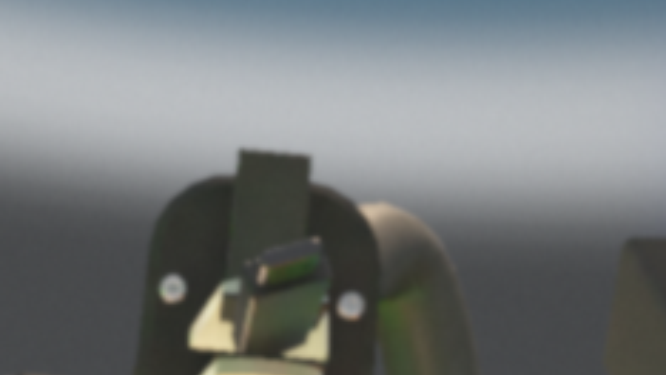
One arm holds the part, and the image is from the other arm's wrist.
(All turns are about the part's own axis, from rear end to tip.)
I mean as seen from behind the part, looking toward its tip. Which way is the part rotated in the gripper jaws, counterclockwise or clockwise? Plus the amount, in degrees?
clockwise, 22°

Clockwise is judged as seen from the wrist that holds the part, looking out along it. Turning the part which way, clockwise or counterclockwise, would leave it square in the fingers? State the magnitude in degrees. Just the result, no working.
counterclockwise, 22°

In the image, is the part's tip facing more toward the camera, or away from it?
toward
